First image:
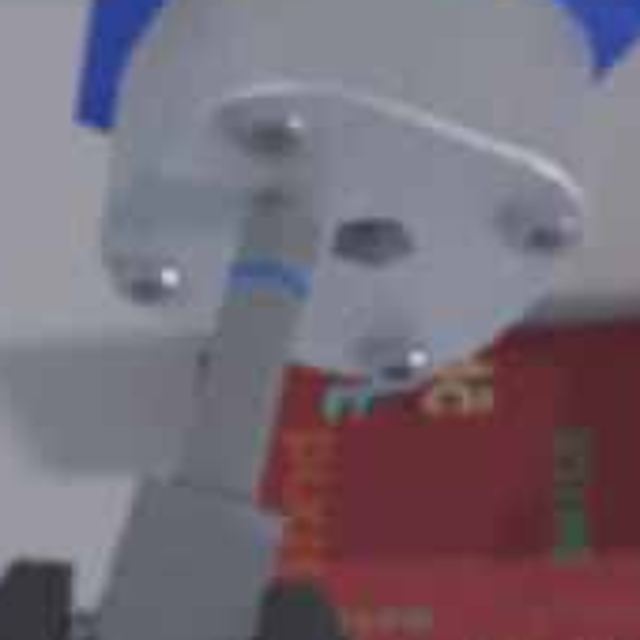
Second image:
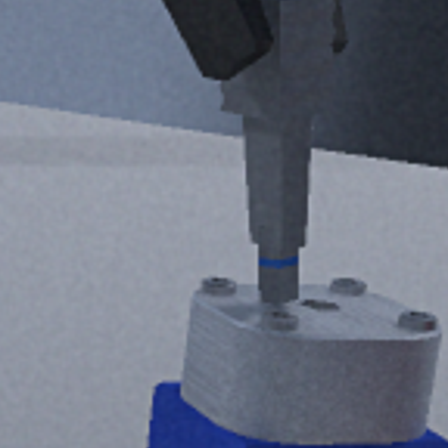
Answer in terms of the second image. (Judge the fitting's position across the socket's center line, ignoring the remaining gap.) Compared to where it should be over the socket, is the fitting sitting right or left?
left
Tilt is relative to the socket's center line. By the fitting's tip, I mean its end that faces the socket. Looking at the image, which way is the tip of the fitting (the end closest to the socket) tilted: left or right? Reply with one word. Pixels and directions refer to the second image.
right
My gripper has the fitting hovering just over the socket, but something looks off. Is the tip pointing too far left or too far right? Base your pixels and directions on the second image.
Too far right.
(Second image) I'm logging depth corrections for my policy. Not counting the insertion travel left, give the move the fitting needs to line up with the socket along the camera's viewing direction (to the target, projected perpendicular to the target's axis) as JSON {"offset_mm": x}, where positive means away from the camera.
{"offset_mm": 3.7}
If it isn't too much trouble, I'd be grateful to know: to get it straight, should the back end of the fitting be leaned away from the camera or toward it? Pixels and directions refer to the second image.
Away
